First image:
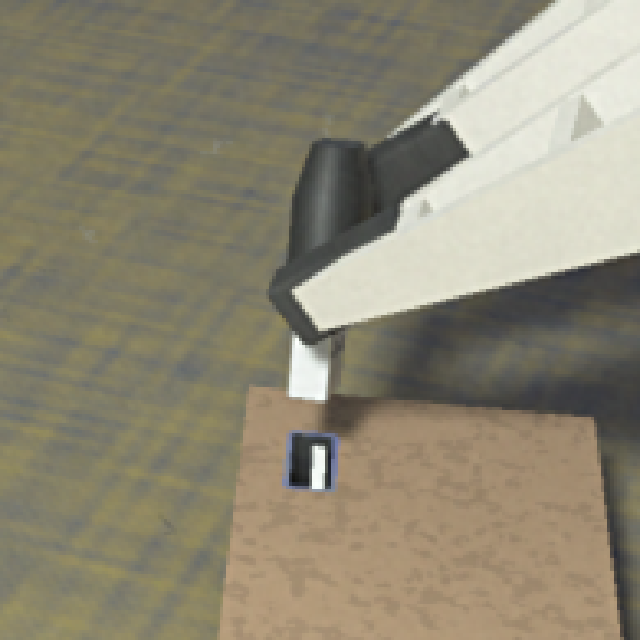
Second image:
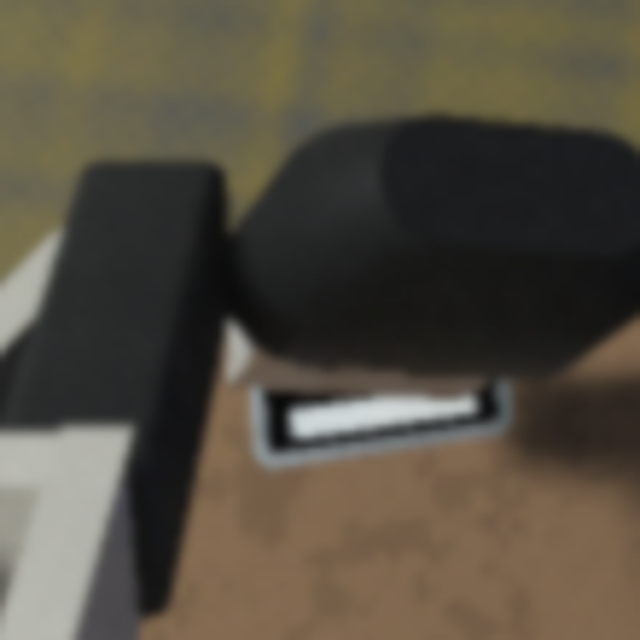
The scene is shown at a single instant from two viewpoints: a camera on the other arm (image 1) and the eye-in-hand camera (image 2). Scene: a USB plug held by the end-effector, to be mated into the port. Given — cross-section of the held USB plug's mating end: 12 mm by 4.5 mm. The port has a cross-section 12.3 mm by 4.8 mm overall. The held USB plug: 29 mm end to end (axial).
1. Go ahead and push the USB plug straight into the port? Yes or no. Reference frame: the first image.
No. Swing the USB plug's rear end 19 deg toward the camera, pivoting on its lower end. Twist it 8 deg counterclockwise, as seen from its rear end. Shift the USB plug 0.8 mm away from the camera. Then push it straight in.
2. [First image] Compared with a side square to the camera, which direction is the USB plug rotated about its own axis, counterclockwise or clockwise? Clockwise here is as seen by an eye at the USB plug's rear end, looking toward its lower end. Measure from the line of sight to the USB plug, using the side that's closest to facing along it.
Clockwise
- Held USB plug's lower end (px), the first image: (314, 392)
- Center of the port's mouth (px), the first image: (311, 461)
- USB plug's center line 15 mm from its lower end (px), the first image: (326, 264)
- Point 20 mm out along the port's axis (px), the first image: (324, 309)
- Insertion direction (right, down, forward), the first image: [-0.02, 0.91, 0.41]
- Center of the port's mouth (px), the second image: (380, 391)
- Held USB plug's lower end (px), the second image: (348, 349)
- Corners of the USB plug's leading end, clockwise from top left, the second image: (232, 294), (465, 312), (463, 403), (225, 387)
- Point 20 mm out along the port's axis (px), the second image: (346, 307)
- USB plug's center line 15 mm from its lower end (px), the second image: (428, 272)
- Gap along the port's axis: 9.6 mm
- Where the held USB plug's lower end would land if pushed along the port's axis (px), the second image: (364, 387)
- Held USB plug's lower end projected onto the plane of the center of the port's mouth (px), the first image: (308, 464)
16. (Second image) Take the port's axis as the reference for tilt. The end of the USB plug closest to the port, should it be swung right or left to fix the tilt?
It should be swung right.
